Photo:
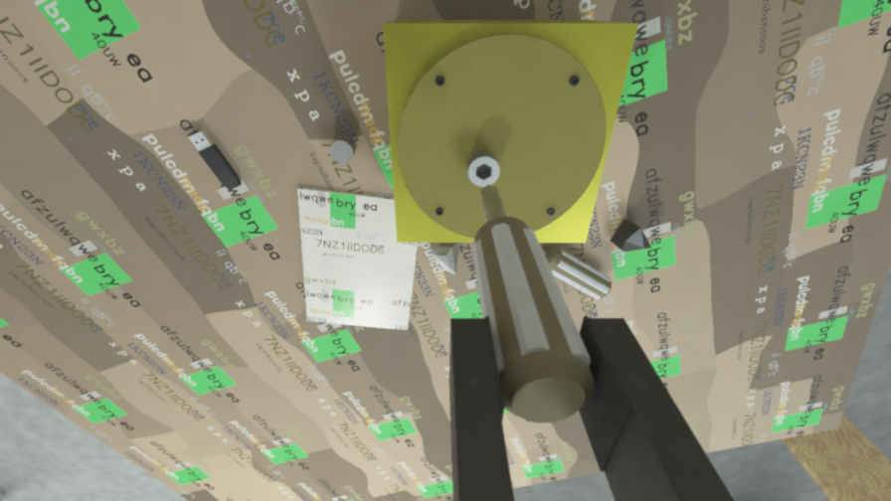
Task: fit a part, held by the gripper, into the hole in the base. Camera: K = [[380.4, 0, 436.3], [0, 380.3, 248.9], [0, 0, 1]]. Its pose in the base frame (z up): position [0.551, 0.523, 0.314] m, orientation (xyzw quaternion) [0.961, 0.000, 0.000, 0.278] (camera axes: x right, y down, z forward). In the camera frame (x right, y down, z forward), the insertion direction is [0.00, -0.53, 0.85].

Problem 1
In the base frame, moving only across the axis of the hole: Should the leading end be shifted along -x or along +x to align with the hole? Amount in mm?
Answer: +x, 0.6 mm
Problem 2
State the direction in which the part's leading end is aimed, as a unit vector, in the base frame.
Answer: [0.00, 0.00, -1.00]
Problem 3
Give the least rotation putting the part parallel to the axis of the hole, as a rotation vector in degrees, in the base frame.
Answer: [0, 0, 0]
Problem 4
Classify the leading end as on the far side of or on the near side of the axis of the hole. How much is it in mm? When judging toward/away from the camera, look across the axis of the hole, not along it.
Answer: Near side, 0.7 mm
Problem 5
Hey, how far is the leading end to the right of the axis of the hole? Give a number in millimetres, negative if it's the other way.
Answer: -0.4
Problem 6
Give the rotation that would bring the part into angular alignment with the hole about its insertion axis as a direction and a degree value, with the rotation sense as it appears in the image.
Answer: clockwise 9 deg
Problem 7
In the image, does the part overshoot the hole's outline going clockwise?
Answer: No.
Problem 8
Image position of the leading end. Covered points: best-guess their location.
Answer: (488, 192)
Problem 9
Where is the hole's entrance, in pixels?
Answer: (484, 172)
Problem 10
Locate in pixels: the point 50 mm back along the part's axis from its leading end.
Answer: (504, 246)
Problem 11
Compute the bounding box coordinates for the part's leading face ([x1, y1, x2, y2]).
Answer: [481, 185, 496, 199]
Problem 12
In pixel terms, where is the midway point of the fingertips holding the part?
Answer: (530, 348)
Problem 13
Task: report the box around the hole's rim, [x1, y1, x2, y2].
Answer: [476, 164, 491, 179]
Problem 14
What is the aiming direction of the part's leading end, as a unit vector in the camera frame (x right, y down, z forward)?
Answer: [0.00, -0.53, 0.85]
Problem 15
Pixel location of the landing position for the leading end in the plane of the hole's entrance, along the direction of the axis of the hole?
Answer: (482, 171)
